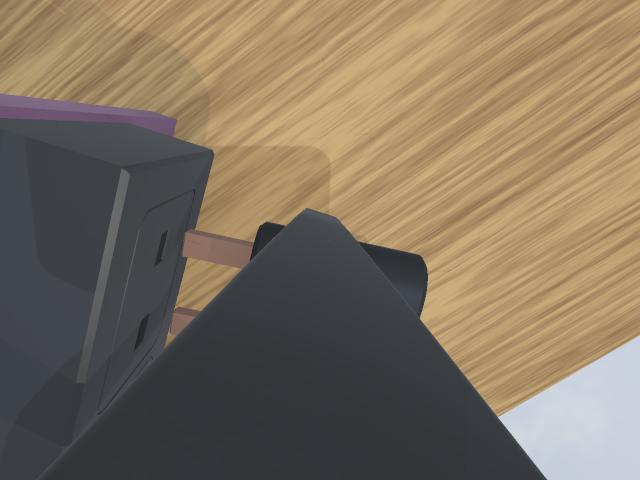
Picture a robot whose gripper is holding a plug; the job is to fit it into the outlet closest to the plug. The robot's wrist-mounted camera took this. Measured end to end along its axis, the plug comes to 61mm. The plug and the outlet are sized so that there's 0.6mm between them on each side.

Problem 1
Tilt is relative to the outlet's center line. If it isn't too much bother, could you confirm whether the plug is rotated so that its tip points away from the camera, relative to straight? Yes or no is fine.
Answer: Yes

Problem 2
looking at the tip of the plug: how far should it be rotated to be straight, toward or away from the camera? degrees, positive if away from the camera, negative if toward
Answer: -2°

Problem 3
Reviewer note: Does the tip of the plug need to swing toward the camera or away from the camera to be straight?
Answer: The tip needs to swing 2° toward the camera.

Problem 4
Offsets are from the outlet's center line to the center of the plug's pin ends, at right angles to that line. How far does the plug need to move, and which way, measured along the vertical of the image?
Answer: 3.8 mm toward the bottom

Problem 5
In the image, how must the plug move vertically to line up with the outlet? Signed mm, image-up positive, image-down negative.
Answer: -3.8 mm

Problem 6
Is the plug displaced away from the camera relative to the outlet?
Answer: Yes

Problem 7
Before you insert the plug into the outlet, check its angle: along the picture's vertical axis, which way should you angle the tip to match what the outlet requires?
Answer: Up

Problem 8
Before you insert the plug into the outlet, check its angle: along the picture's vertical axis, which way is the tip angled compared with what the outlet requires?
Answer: Down

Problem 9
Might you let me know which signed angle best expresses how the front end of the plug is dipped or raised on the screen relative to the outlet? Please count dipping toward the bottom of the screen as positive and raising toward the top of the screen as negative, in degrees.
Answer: +5°
